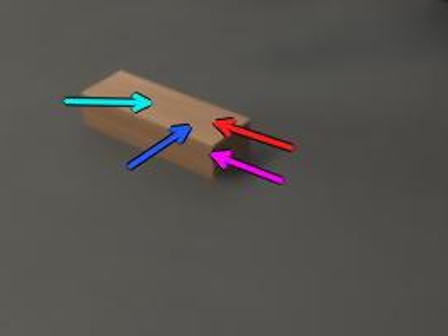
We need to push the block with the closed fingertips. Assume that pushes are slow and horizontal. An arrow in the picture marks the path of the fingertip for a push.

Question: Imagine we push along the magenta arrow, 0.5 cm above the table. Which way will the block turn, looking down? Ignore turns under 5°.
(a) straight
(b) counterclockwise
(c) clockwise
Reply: a
